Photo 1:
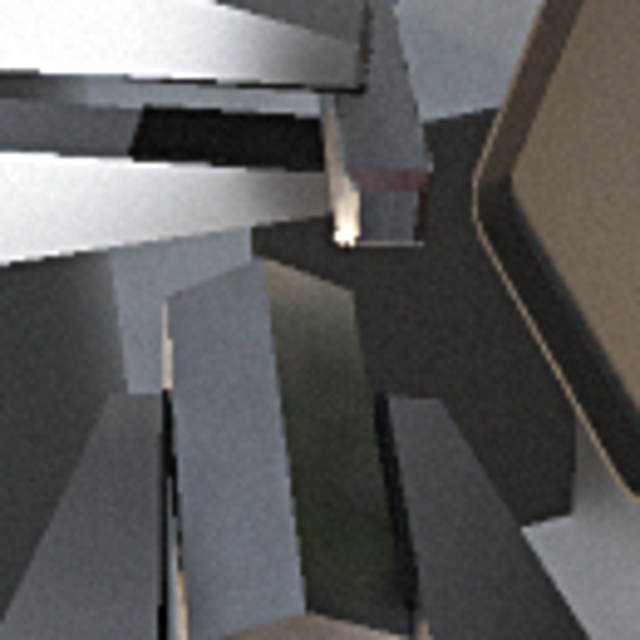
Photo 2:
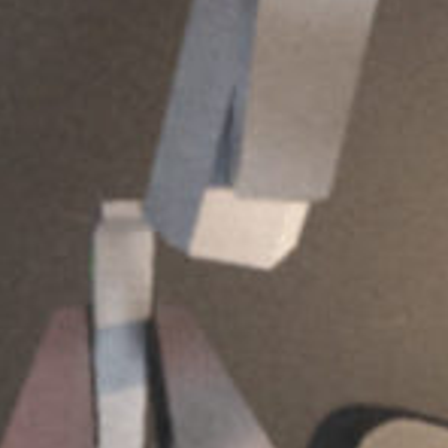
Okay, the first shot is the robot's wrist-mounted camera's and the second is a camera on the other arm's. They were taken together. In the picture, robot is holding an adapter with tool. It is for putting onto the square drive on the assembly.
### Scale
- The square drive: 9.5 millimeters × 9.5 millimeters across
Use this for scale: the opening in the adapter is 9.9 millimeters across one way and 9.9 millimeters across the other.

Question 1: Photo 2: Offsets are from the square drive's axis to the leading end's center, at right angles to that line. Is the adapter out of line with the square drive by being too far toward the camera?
Yes
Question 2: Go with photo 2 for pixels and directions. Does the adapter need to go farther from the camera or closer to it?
Farther from the camera, by 12 mm.
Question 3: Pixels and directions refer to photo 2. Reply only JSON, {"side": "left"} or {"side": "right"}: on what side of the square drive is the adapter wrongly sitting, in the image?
{"side": "right"}
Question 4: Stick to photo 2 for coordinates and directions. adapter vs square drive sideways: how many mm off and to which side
15 mm, right
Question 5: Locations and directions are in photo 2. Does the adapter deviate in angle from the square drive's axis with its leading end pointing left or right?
Left
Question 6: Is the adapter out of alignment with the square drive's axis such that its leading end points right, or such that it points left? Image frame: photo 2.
Left
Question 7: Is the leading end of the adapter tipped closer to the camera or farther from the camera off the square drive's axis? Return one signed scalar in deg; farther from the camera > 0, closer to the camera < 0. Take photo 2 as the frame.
-5
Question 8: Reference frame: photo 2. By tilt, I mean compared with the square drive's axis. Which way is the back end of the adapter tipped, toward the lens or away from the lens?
Away from the lens
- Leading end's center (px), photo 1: (255, 326)
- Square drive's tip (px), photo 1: (386, 217)
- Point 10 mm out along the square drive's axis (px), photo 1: (397, 274)
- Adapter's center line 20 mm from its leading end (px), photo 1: (271, 476)
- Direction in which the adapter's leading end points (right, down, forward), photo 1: [-0.04, -0.79, 0.61]
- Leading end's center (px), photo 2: (217, 234)
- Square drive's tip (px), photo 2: (121, 209)
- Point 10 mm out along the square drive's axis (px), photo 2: (123, 150)
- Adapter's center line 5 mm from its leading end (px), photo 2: (226, 202)
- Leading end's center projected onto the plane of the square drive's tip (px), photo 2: (216, 247)
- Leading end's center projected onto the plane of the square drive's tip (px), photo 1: (254, 314)
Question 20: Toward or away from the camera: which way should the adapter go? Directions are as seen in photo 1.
Toward the camera
